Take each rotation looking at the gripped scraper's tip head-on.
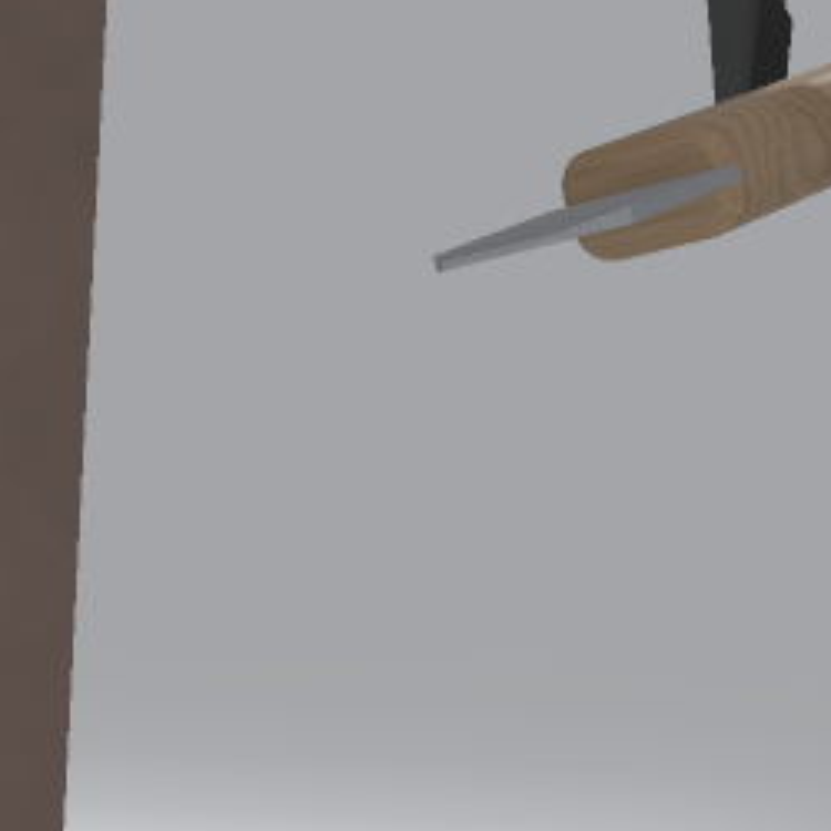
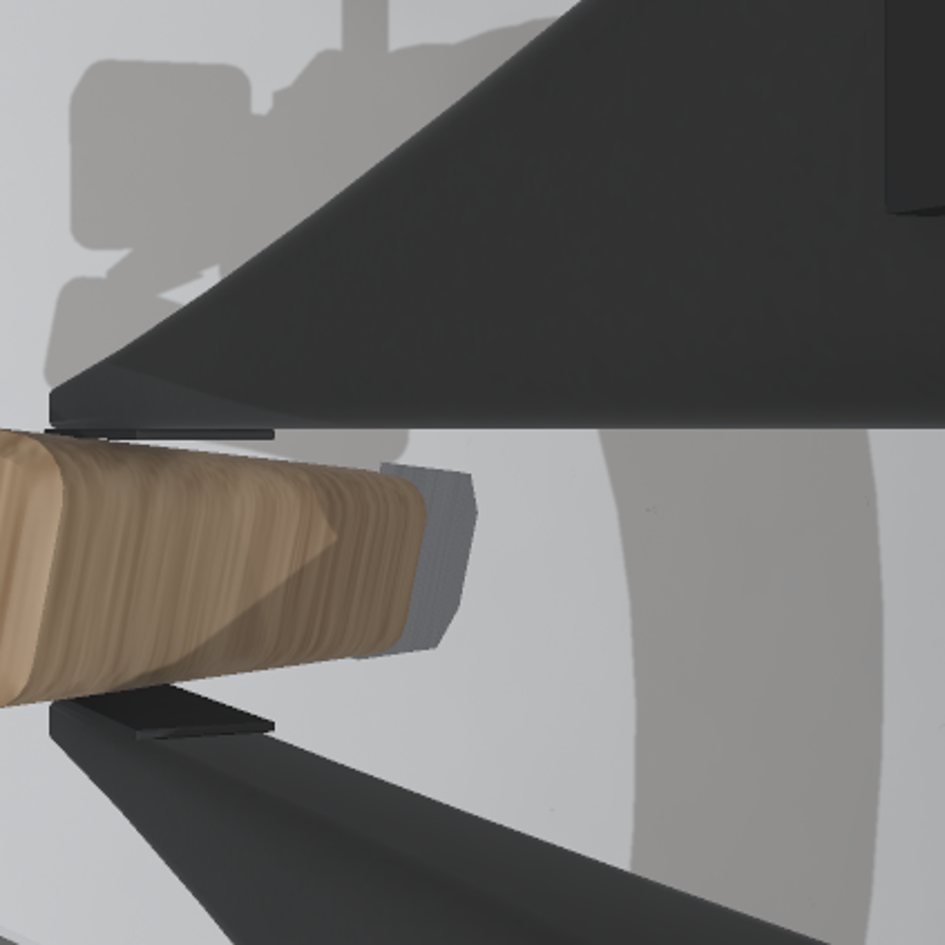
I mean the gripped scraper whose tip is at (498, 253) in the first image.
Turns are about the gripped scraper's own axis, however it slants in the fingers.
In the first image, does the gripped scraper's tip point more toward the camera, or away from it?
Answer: Toward

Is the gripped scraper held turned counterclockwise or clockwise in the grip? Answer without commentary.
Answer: Counterclockwise

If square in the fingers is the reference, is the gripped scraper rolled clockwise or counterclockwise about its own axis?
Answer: Counterclockwise
